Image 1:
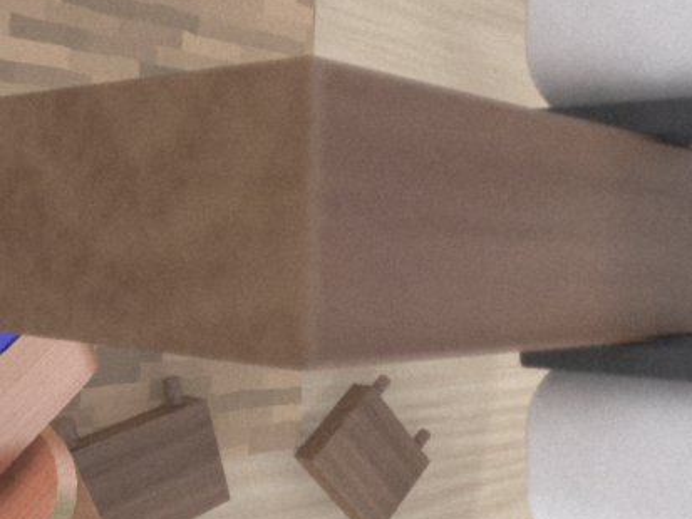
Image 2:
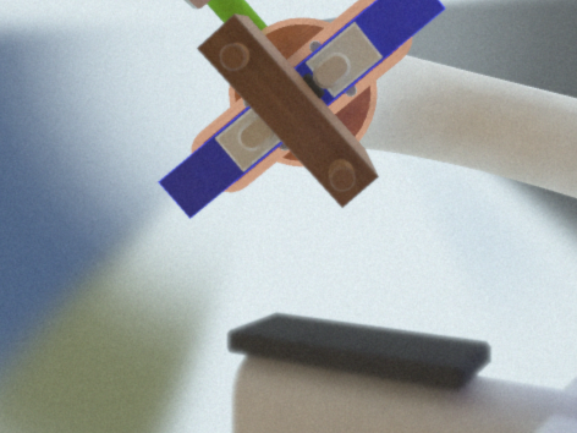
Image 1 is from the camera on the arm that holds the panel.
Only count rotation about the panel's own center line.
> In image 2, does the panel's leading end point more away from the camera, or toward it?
toward

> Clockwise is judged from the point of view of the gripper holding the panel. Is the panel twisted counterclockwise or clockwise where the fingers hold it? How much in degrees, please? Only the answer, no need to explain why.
clockwise, 2°
